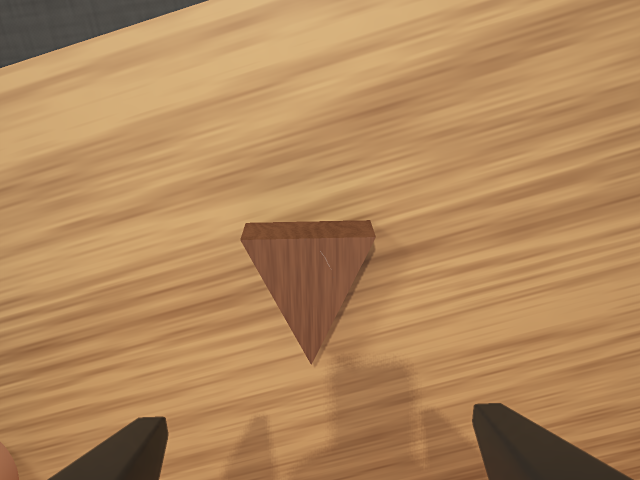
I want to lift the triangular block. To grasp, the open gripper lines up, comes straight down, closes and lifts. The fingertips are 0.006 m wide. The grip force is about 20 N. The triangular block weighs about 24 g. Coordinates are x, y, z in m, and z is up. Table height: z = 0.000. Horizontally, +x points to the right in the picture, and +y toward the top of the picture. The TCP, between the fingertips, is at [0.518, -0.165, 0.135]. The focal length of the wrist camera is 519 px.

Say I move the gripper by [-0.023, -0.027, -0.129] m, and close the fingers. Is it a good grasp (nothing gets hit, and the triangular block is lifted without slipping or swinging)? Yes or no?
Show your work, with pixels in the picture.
Open fingertips: [192, 278] and [336, 273]
Their height above the table: 0.006 m
Way in: a finger hits the triangular block at [339, 292].
Answer: No
